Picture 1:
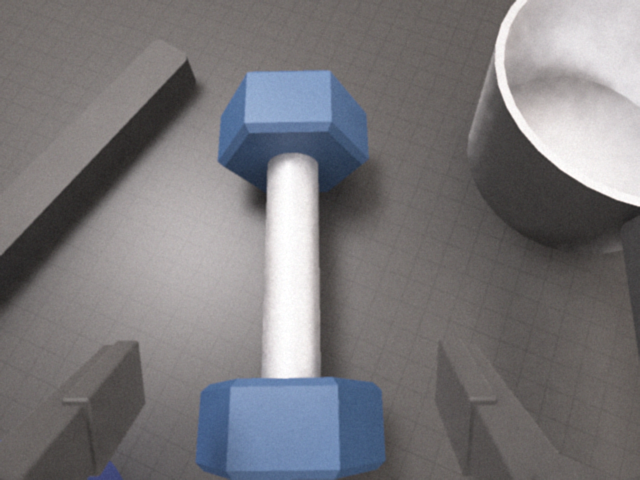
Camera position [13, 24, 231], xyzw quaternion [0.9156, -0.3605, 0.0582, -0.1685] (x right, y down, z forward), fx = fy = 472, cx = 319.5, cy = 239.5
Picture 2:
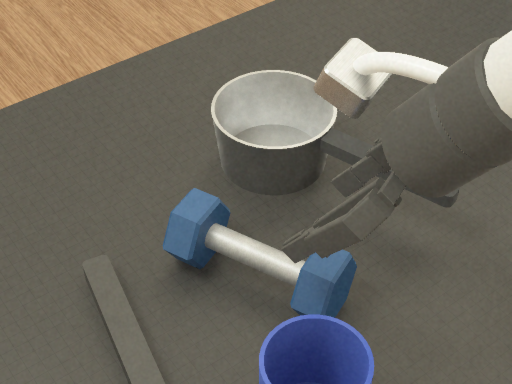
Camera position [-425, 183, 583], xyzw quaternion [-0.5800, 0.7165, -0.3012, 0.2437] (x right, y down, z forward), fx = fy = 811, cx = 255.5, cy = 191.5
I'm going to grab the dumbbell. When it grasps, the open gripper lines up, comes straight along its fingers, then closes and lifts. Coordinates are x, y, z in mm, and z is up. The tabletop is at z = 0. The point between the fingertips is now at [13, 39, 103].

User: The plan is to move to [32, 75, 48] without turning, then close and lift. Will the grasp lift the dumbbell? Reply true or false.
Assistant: false

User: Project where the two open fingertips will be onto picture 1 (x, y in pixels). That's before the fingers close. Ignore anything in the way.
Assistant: [178, 284] and [370, 283]

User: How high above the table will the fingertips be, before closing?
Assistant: 48 mm

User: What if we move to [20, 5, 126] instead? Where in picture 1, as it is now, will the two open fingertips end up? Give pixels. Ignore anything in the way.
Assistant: [225, 466] and [609, 466]

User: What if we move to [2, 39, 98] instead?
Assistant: [115, 403] and [403, 403]

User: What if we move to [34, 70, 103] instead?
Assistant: [140, 240] and [406, 238]
